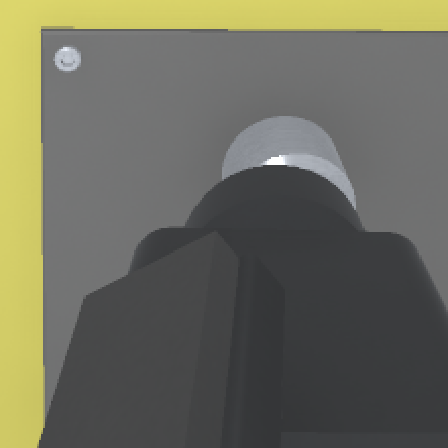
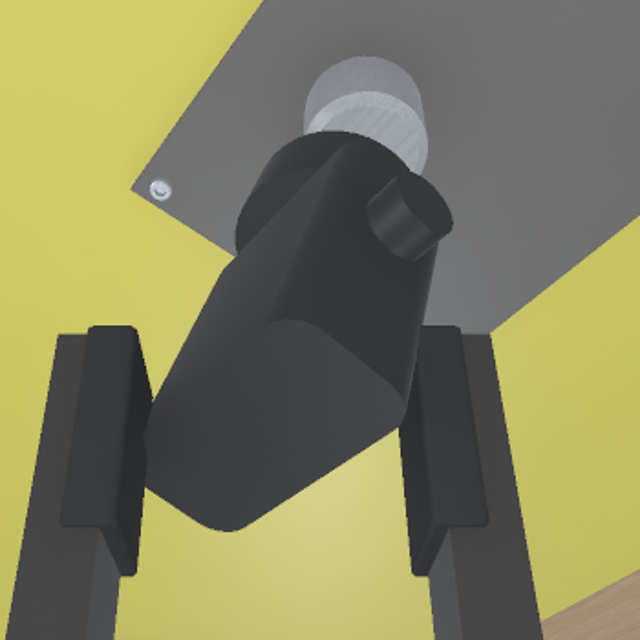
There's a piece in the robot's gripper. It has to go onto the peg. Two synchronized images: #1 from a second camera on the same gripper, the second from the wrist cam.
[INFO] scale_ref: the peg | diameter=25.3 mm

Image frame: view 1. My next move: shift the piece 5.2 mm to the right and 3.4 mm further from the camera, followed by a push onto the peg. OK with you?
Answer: No. Tilt the piece's tail end 3° to the right and 11° further from the camera, pivoting on its leading end. Then make that move, and push it straight on.
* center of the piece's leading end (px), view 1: (273, 256)
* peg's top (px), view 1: (294, 218)
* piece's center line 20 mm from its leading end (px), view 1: (278, 315)
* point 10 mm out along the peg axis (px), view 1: (302, 249)
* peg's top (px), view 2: (364, 157)
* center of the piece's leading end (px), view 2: (338, 211)
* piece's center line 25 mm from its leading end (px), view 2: (310, 286)
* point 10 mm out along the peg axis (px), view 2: (366, 183)
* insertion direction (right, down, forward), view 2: [0.06, -0.70, 0.71]
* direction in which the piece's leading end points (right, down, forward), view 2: [0.25, -0.67, 0.70]
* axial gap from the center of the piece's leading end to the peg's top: 14.5 mm
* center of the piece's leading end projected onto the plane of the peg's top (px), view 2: (338, 173)
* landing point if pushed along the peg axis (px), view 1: (263, 211)

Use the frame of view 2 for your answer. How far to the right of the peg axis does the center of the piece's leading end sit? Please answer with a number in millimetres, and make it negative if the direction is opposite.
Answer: -5.3
